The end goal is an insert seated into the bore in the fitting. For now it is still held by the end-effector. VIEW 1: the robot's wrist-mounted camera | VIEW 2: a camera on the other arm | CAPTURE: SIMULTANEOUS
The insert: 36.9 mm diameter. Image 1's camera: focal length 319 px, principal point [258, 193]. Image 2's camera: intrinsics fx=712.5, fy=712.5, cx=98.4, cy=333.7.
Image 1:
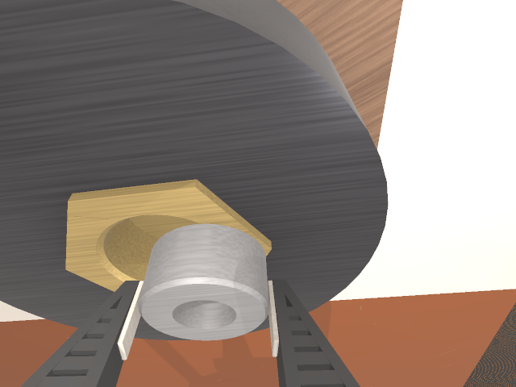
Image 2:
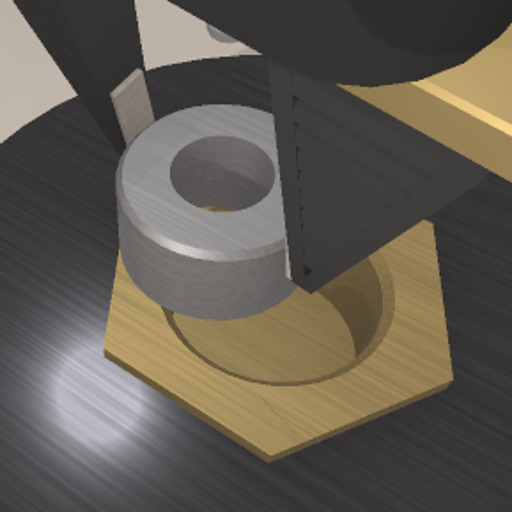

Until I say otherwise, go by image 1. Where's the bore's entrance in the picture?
[166, 259]

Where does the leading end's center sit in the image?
[209, 260]

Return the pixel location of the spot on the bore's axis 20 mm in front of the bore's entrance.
[154, 318]

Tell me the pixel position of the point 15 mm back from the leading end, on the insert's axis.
[205, 304]

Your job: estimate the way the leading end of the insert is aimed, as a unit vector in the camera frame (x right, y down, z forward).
[-0.03, -0.69, 0.72]

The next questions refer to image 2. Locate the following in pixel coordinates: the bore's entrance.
[274, 283]

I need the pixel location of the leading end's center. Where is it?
[214, 241]

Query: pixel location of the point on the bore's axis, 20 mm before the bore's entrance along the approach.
[291, 212]

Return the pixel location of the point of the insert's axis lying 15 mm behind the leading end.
[220, 186]

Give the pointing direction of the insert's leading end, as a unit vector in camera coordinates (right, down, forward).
[0.07, 0.53, 0.85]

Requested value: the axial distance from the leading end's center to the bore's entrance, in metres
0.0014 m

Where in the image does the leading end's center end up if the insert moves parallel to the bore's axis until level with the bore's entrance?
[213, 245]

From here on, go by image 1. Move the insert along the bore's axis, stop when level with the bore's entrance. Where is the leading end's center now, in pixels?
[209, 257]

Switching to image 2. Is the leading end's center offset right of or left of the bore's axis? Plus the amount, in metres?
left, 0.0125 m

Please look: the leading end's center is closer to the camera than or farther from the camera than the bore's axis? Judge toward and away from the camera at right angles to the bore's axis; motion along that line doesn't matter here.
farther

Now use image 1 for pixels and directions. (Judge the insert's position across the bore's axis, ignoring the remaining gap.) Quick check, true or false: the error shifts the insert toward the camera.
True
